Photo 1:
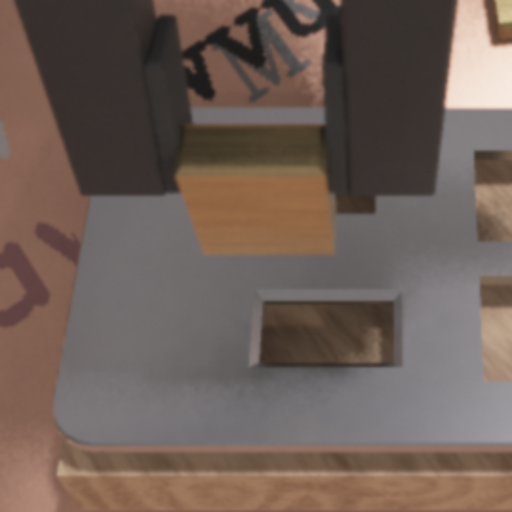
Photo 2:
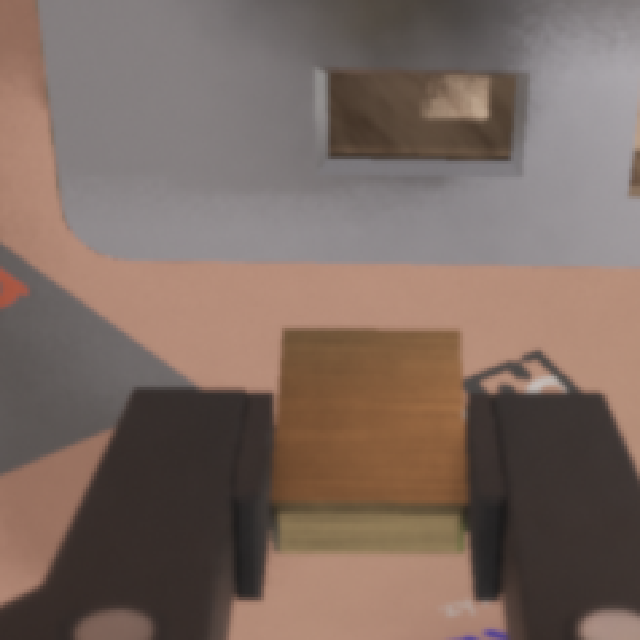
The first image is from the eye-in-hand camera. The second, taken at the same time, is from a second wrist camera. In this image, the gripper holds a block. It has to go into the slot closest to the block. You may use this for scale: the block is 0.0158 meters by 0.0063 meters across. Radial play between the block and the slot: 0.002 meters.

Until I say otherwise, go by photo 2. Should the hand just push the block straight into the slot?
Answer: Not yet. Swing the block's back end 6 deg toward the viewer, pivoting on its leading end. Shift the block 5.1 mm to the right and 4.3 mm toward the viewer. Then guide it straight in.

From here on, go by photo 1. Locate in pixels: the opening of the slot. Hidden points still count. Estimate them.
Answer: [327, 327]

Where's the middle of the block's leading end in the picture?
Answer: [271, 233]

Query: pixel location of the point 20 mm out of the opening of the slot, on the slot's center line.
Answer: [319, 258]

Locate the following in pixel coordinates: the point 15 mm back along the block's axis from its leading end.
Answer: [258, 176]

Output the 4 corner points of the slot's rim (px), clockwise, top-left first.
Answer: [262, 296], [393, 296], [393, 359], [257, 359]

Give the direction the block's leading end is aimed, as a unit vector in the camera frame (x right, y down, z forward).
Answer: [0.00, 0.49, 0.87]

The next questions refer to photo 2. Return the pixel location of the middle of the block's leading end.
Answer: [371, 349]

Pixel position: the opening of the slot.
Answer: [421, 123]

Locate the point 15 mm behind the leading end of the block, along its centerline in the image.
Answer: [369, 471]

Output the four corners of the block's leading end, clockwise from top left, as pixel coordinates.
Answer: [290, 328], [452, 330], [450, 369], [292, 367]

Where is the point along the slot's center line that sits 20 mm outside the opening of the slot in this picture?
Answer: [424, 226]

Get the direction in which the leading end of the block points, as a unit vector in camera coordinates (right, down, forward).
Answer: [-0.04, -0.69, 0.73]

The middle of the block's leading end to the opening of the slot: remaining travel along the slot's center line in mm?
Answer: 33.7 mm

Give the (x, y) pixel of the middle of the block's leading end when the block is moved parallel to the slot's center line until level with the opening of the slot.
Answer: [373, 159]

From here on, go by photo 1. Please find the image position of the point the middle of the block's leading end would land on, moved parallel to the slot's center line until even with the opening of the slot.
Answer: [291, 355]
